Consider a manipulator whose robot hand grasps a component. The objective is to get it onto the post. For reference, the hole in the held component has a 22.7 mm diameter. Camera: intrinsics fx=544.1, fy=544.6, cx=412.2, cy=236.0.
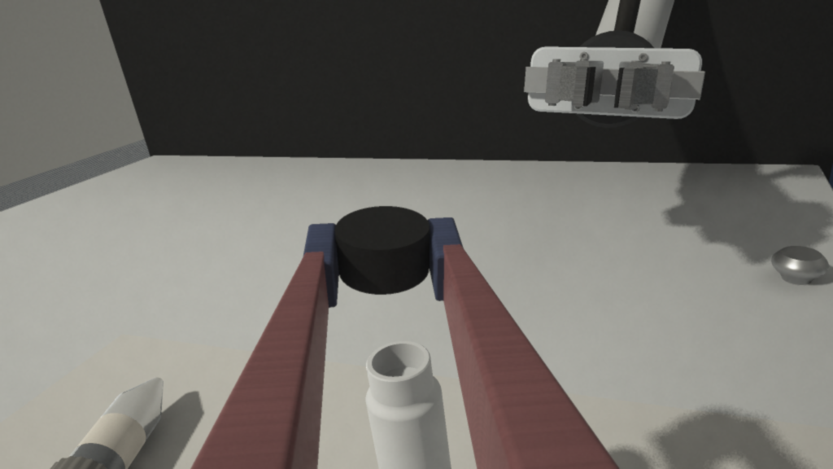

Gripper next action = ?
Swing the component's top 5 degrees left and 5 degrees farther from the camera, pivoting on its lower end. Move the component 4.5 mm farther from the camera. Then guide it straight on.
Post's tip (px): (398, 359)
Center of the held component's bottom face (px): (384, 269)
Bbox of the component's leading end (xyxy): [339, 247, 429, 295]
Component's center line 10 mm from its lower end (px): (382, 239)
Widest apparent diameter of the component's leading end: 90 px
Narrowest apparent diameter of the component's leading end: 48 px
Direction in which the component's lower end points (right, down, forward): [0.01, 0.88, 0.48]
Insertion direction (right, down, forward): [0.12, 0.91, 0.40]
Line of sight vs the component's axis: 58 degrees
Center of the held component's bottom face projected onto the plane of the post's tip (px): (399, 367)
